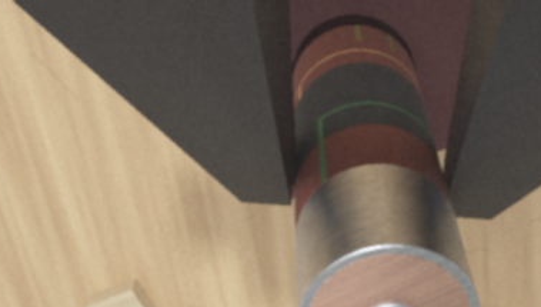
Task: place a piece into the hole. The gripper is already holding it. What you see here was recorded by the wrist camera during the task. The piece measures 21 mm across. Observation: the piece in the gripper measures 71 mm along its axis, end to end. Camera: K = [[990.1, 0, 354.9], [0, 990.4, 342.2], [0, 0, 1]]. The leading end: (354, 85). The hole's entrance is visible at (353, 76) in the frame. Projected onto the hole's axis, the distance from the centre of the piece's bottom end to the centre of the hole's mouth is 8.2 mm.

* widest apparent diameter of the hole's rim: 124 px
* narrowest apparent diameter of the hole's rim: 119 px

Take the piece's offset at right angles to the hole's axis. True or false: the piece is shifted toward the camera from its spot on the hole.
True

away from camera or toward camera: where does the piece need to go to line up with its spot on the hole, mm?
away from camera, 2 mm

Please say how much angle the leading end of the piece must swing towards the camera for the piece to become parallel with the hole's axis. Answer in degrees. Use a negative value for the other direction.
-1

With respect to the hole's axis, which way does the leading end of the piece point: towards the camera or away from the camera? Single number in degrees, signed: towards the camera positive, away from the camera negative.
1
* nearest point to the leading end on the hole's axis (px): (353, 94)
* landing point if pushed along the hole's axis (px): (354, 68)
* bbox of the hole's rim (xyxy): [292, 14, 415, 134]
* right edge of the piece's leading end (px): (415, 86)

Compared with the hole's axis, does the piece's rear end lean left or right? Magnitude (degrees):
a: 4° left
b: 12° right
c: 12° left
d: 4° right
d

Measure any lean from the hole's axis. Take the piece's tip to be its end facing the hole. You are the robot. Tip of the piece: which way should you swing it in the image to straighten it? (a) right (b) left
a
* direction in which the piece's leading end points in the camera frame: [-0.06, -0.60, 0.80]
